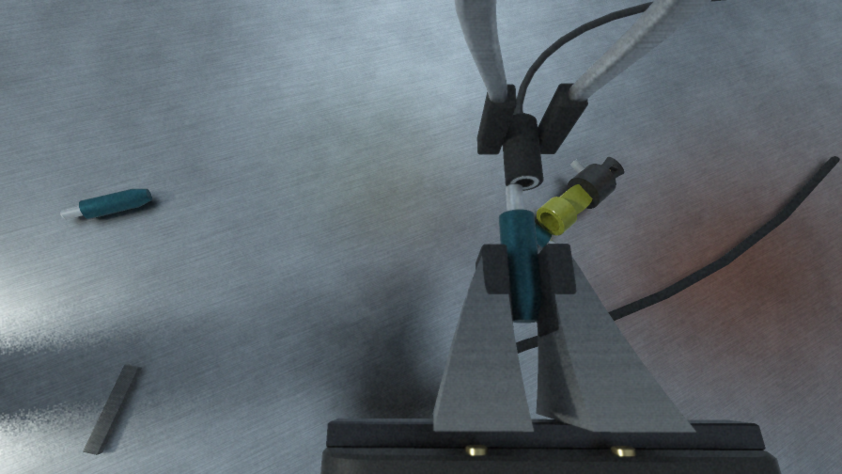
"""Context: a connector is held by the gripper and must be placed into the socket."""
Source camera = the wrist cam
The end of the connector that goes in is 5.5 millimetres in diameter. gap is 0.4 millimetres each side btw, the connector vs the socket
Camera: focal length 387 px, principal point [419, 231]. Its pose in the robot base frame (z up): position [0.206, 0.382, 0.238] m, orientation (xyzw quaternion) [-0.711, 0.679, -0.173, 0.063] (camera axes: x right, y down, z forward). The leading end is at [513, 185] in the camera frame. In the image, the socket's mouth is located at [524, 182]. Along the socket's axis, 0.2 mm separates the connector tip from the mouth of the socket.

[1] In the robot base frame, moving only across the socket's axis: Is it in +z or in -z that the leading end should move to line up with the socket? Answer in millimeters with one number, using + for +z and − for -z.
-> +2.3
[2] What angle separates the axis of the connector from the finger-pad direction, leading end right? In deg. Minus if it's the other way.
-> +1
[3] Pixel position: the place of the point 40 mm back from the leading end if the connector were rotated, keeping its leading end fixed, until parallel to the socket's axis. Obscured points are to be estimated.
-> [523, 307]
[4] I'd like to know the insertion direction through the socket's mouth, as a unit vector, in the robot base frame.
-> [1.00, 0.00, -0.03]
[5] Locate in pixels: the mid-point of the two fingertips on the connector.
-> [519, 253]
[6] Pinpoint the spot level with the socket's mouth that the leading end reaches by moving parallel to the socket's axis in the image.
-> [513, 185]
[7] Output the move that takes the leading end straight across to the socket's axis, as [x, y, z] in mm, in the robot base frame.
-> [0.1, -2.8, 2.3]
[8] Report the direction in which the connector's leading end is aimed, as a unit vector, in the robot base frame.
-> [1.00, 0.00, -0.03]
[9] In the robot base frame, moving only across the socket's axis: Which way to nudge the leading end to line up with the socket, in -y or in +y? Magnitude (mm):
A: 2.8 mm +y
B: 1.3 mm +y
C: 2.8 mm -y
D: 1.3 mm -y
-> C
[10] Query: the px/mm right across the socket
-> 3.2
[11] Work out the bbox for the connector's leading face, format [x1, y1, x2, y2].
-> [507, 183, 519, 188]
